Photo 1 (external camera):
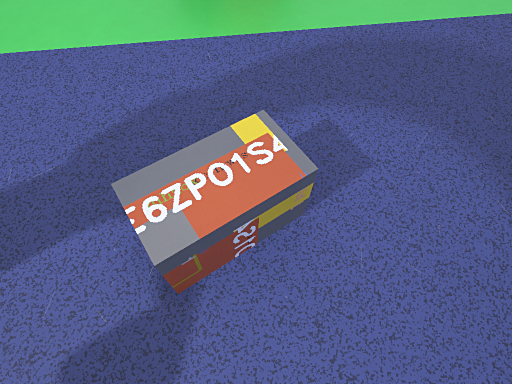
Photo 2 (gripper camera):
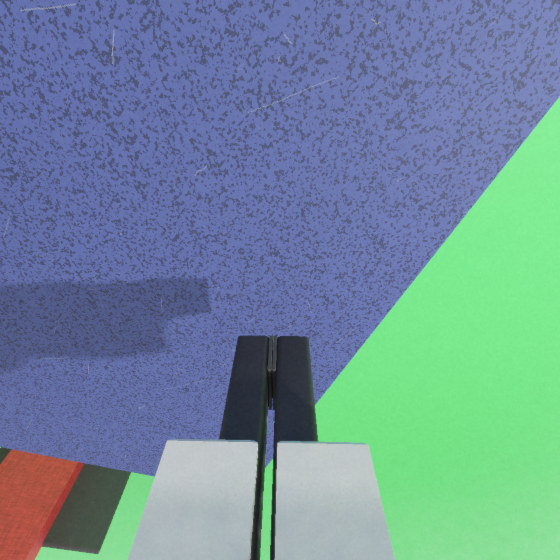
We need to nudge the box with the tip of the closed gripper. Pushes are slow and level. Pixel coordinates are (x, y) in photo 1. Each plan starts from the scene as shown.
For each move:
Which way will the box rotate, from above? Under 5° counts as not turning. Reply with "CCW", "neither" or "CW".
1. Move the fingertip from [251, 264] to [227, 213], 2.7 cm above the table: neither
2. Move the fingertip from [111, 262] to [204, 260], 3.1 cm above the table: CCW
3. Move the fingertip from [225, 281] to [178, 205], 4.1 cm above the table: CW
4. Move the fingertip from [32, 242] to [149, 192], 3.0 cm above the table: CW
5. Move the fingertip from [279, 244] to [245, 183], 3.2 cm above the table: CCW
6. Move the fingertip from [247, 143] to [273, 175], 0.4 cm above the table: CW
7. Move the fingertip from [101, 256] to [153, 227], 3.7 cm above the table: neither
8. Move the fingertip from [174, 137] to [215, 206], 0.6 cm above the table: neither
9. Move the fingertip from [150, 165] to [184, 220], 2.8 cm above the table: CCW
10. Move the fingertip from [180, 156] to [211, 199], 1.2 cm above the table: neither
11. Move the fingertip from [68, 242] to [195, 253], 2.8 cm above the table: CCW
